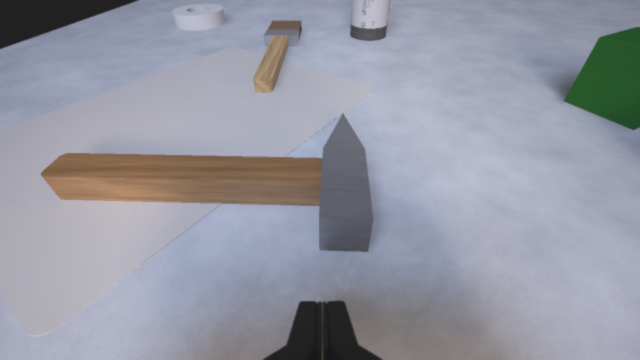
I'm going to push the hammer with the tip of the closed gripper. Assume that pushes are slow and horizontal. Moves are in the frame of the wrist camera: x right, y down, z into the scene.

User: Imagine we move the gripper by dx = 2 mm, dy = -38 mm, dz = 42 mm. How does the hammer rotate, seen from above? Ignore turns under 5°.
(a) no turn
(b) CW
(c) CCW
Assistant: a

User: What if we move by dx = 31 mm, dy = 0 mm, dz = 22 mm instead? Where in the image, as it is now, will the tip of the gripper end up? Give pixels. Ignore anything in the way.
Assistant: [395, 298]

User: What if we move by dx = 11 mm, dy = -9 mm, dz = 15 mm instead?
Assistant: [350, 282]
